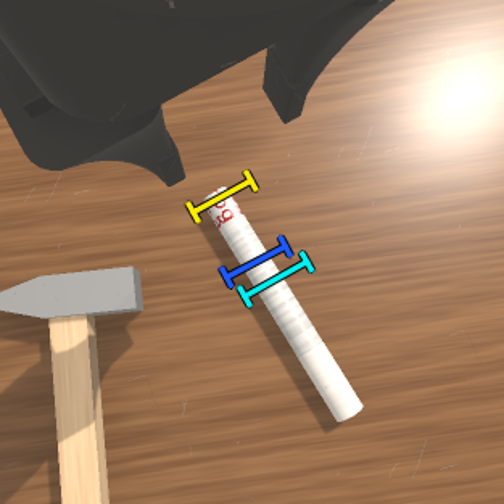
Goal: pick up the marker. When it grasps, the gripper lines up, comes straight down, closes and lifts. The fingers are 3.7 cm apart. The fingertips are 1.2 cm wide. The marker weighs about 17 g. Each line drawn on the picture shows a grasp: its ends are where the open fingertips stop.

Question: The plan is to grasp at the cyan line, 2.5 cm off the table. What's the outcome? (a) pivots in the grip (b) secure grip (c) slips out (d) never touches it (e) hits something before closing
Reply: d
